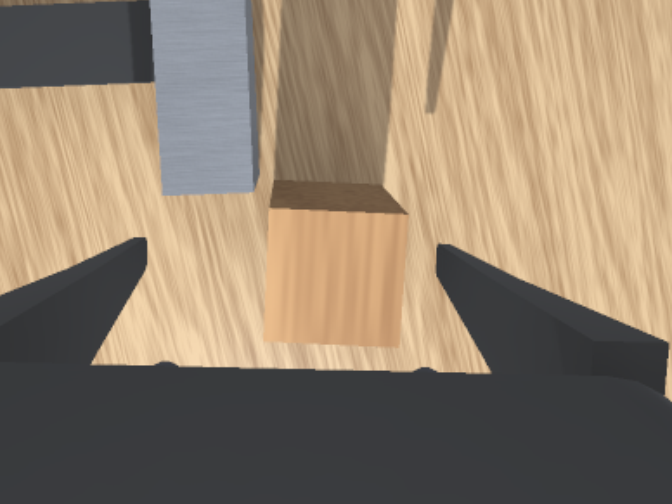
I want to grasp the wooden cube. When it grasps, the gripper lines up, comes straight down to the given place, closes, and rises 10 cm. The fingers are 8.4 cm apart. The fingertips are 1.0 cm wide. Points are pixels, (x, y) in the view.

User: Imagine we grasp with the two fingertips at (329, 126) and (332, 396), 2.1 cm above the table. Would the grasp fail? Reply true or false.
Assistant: false
